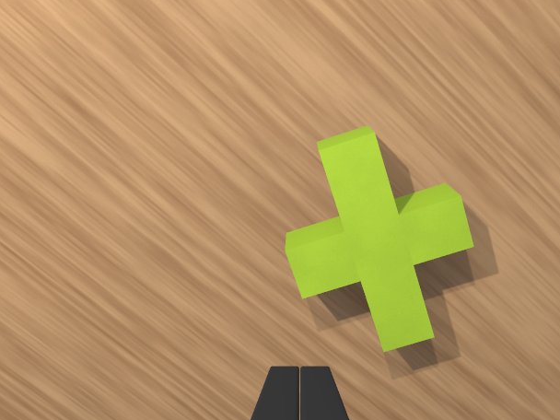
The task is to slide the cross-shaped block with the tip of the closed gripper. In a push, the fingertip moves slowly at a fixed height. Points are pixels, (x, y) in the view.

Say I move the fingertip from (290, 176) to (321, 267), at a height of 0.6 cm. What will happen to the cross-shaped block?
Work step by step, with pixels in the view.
In the view, it goes mostly down.
The center of mass is at (375, 239). Projected to the push's height, it's at (373, 234).
The push's line passes left of the center of mass.
Pushing down, left of the center of mass, turns it counterclockwise.
Answer: It slides, and turns counterclockwise by about 30° (seen from above).
